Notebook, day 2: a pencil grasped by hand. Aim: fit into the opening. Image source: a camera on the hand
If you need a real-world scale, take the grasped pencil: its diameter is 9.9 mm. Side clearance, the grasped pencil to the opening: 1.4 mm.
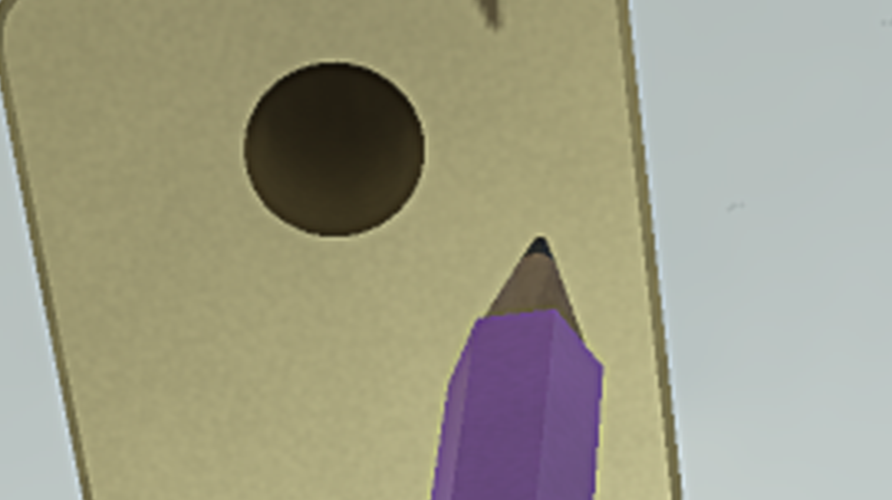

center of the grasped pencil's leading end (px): (540, 242)
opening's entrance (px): (334, 150)
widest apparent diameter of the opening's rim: 181 px
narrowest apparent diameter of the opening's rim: 174 px
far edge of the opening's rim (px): (337, 237)
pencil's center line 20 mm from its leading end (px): (525, 375)
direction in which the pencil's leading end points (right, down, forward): [0.09, -0.56, 0.82]
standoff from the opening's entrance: 9.8 mm
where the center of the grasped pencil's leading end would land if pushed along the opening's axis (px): (535, 195)
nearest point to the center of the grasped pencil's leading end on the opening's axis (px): (331, 197)
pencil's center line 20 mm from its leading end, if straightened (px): (551, 351)
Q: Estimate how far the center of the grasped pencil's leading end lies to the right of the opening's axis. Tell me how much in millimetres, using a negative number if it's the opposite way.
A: 14.0
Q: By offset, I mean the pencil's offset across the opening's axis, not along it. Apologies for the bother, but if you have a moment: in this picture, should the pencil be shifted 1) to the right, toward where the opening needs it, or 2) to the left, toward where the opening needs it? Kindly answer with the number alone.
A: 2
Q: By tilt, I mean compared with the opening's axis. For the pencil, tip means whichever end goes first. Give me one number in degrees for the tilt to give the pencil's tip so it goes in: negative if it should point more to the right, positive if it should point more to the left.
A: +5°
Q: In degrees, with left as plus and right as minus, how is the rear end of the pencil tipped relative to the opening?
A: +5°
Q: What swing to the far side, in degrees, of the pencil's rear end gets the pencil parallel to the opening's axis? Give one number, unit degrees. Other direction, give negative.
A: -5
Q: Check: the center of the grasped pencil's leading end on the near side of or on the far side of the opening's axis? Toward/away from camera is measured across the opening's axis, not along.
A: far side
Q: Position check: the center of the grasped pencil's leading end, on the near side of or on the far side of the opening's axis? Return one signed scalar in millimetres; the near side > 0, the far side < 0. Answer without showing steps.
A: -3.6
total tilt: 7°
